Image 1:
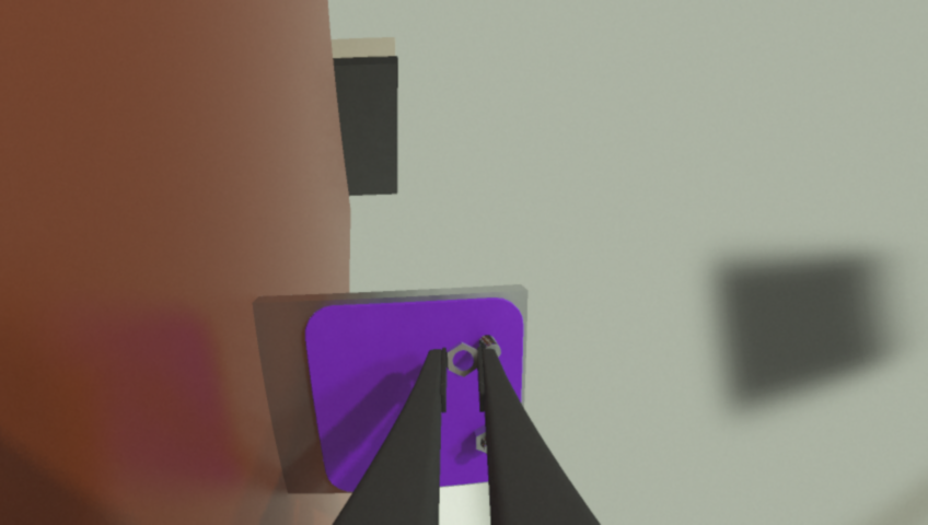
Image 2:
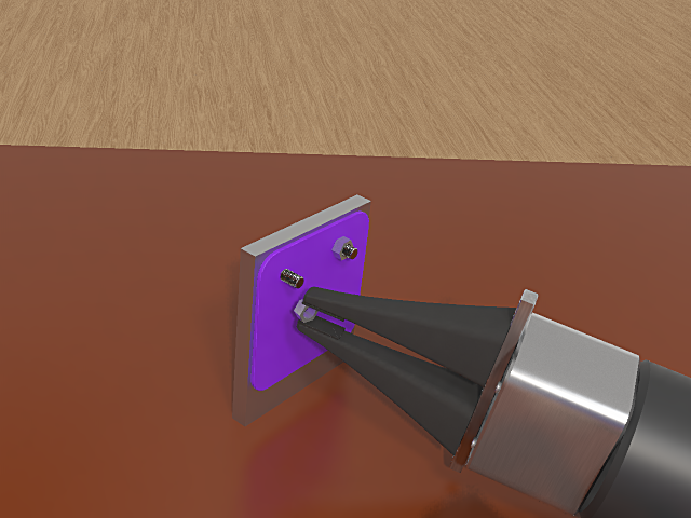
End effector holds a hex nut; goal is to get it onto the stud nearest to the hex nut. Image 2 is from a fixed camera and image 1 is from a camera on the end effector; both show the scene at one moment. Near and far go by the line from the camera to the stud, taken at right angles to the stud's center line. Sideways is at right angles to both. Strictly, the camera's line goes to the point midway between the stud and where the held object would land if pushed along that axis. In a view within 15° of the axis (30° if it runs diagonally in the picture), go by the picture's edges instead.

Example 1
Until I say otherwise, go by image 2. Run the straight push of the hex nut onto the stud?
Not yet. Swing the hex nut's rear end 9° up in the image and 10° away from the camera, pivoting on its leading end. Shift the hex nut 0.009 m up in the image and 0.007 m toward the camera. Then push it straight on.
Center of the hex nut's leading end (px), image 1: [460, 357]
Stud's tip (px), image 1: [492, 352]
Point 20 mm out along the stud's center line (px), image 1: [507, 376]
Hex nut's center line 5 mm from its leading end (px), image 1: [463, 360]
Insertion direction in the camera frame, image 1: [-0.16, -0.19, 0.97]
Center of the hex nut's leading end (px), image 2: [303, 307]
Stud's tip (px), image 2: [300, 283]
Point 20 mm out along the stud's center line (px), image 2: [333, 301]
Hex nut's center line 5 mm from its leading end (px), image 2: [309, 312]
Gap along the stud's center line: 0.003 m
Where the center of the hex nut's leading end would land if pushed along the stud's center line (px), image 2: [297, 304]
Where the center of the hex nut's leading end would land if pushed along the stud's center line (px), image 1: [459, 354]
